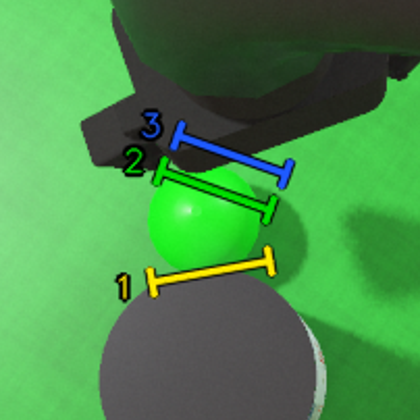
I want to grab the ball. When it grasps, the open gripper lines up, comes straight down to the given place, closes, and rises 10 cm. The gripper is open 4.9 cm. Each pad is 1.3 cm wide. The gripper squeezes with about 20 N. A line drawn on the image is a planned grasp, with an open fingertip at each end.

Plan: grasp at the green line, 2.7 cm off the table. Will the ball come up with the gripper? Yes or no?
Yes
